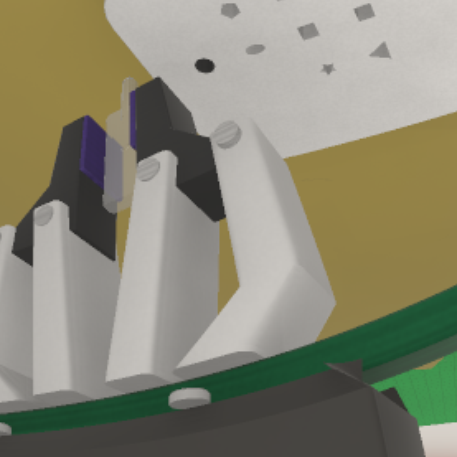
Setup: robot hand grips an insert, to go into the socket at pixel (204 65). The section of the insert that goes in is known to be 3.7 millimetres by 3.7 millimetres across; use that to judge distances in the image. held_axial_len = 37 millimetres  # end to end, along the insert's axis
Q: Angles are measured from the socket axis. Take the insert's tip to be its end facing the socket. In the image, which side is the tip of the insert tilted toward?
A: Left
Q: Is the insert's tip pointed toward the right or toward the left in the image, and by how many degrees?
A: Toward the left, 11.3°
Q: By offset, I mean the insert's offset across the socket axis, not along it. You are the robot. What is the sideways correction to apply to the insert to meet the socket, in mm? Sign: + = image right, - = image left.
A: +17 mm
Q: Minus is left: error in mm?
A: -17 mm
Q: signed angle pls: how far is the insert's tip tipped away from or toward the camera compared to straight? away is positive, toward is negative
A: +8.0°
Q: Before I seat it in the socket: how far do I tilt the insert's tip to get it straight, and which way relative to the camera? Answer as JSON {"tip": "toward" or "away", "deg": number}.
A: {"tip": "toward", "deg": 8.0}
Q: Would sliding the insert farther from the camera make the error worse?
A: Yes
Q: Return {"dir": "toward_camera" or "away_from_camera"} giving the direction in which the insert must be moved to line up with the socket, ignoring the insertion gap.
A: {"dir": "toward_camera"}
